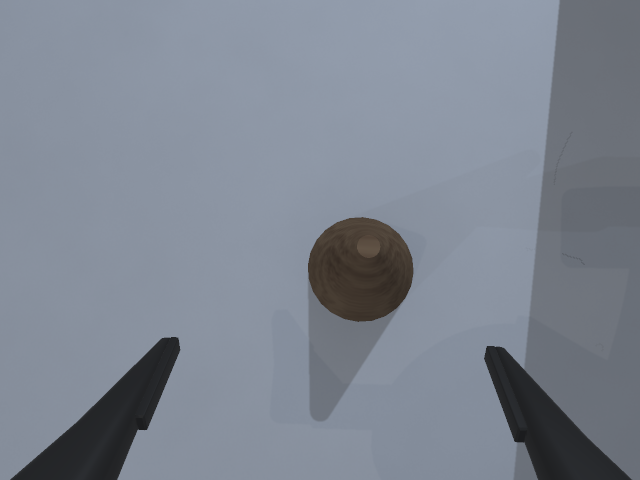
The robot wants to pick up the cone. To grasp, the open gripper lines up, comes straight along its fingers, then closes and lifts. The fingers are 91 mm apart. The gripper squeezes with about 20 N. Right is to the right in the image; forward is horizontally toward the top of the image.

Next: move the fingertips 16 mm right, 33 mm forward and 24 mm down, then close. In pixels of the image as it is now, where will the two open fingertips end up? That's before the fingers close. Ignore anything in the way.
(248, 250) and (503, 256)

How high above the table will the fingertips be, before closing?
31 mm

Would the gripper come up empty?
No.

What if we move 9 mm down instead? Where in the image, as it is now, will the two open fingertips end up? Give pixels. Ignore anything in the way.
(188, 343) and (476, 351)

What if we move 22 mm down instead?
(198, 343) and (465, 351)
